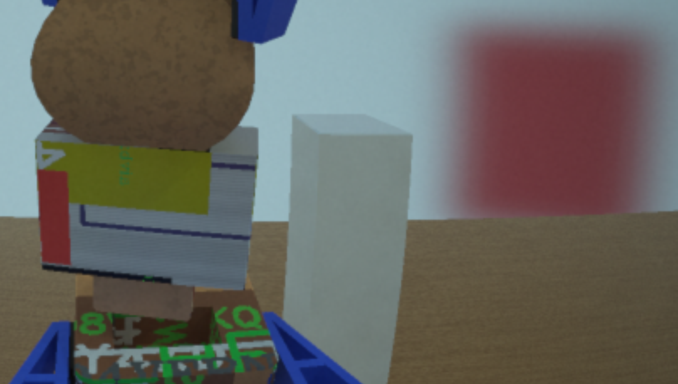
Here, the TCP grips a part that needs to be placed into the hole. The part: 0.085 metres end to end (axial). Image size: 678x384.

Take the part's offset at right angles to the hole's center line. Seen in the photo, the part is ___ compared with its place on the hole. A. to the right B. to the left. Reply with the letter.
B
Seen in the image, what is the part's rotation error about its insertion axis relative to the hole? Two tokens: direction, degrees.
clockwise 14
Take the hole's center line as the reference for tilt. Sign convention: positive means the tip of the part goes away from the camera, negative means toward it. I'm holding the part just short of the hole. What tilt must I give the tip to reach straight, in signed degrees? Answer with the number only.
2
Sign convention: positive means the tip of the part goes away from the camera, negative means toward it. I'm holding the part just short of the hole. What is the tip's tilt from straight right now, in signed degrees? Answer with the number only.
-2
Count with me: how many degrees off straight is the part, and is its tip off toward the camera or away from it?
2 degrees, toward the camera.
